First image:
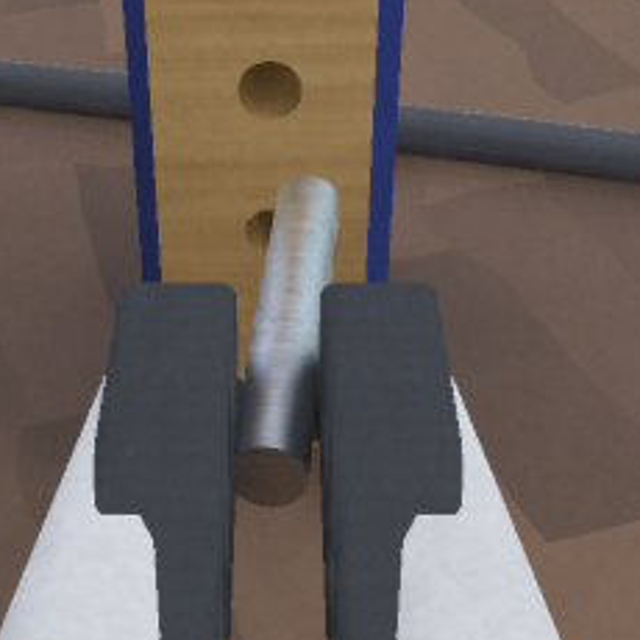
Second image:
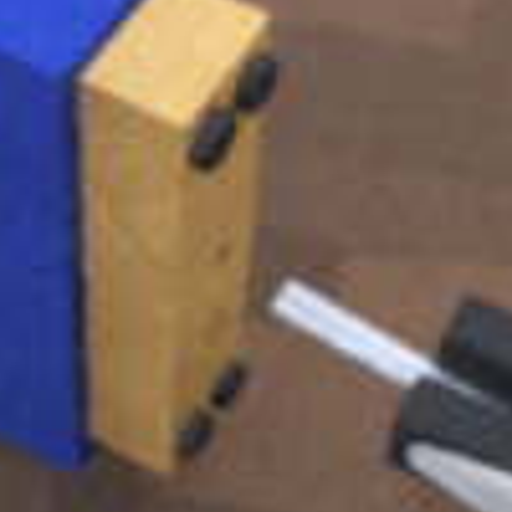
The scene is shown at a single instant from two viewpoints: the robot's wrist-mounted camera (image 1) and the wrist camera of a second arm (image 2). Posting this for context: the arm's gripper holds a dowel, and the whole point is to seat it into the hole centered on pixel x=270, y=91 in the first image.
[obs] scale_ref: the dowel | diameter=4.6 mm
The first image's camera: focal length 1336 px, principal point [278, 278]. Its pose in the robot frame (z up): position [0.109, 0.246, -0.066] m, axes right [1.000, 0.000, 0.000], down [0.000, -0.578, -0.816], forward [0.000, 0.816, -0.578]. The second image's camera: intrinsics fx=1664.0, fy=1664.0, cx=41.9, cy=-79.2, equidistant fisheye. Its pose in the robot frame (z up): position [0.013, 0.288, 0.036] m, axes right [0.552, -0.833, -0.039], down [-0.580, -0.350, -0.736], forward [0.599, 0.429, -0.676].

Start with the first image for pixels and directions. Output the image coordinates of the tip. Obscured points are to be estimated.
[308, 203]
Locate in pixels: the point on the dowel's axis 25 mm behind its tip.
[273, 435]
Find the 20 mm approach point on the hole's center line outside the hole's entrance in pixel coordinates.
[268, 240]
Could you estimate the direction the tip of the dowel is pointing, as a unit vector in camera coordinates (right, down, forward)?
[0.10, -0.58, 0.81]
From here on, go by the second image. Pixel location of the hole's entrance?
[218, 261]
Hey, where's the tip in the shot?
[283, 298]
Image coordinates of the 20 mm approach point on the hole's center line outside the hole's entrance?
[382, 339]
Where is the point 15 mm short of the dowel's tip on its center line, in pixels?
[397, 365]
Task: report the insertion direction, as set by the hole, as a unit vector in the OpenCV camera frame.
[-0.83, -0.35, 0.43]
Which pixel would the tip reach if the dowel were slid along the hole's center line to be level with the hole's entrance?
[229, 272]
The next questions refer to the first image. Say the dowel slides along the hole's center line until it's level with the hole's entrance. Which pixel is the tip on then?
[306, 154]
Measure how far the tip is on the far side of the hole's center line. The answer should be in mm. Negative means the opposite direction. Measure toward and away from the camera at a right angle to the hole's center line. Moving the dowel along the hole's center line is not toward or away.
5
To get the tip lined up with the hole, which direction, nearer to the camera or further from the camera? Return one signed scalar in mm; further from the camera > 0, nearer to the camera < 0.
-5
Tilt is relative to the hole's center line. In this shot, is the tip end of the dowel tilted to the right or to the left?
It's tilted to the right.
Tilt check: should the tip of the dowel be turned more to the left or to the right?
left
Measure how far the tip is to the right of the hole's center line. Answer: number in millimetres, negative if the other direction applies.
3
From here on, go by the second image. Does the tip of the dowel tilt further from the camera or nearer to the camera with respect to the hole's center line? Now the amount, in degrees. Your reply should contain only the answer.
further, 2.9°
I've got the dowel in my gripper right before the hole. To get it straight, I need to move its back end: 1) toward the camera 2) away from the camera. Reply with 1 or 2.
2
